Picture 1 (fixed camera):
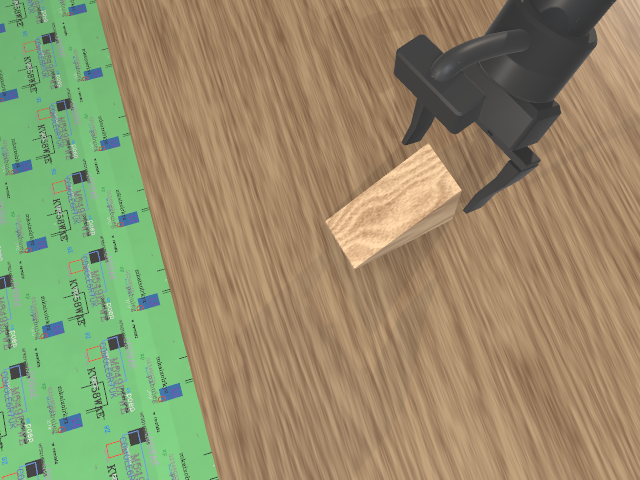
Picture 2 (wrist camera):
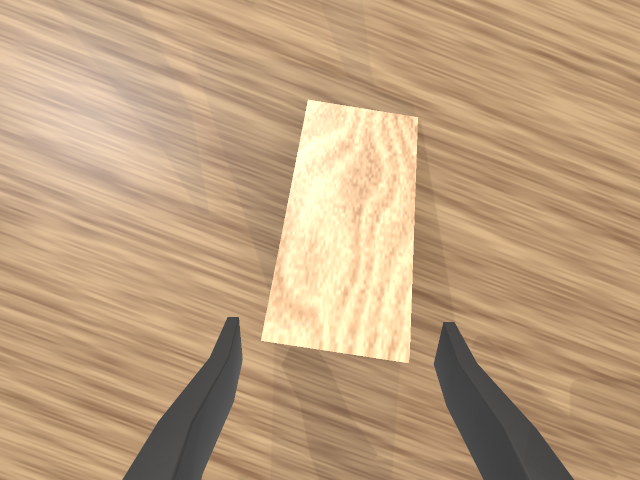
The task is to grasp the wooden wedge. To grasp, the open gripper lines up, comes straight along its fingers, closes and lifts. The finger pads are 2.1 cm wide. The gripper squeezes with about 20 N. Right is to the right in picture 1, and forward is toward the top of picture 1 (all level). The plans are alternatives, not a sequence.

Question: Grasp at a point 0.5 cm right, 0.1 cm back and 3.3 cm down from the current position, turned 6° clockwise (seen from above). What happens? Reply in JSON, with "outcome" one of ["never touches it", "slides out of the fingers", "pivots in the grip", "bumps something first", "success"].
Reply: {"outcome": "bumps something first"}

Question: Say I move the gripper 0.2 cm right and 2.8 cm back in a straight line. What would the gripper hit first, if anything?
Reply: The wooden wedge

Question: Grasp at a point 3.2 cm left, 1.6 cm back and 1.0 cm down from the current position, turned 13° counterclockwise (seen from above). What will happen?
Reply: A finger hits the wooden wedge on the way in.

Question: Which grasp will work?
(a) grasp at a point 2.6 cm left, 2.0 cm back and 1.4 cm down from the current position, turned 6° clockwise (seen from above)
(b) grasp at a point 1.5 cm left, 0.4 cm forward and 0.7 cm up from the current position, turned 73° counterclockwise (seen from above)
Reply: (a)

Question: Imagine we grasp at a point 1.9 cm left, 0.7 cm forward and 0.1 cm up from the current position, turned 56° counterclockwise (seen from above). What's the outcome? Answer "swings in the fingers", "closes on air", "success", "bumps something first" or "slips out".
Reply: slips out

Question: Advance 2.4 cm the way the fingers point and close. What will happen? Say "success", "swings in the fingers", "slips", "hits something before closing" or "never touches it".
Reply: success

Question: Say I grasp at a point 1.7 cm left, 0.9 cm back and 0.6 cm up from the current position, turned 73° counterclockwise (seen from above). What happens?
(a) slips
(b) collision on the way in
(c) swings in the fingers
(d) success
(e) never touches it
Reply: a

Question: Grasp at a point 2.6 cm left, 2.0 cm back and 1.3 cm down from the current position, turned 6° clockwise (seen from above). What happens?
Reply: It's held firmly, and lifts cleanly.

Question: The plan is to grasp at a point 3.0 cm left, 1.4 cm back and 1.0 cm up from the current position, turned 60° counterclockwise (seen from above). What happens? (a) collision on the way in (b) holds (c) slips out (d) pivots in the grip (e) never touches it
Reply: a

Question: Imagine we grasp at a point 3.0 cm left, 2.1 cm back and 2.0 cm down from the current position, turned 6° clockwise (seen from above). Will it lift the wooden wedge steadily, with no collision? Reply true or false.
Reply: true

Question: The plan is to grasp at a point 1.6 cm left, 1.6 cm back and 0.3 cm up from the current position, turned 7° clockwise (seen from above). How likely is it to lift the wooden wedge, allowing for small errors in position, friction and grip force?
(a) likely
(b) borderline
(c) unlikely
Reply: a

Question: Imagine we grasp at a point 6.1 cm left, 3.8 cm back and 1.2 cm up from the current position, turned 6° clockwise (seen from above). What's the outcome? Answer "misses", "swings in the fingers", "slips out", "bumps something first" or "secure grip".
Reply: misses

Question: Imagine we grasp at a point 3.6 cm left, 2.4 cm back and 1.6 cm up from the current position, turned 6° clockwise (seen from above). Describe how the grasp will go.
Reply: The fingers miss it, and close on air.

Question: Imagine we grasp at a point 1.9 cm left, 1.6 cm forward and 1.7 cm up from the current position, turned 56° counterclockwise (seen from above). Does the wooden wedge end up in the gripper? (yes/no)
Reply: no
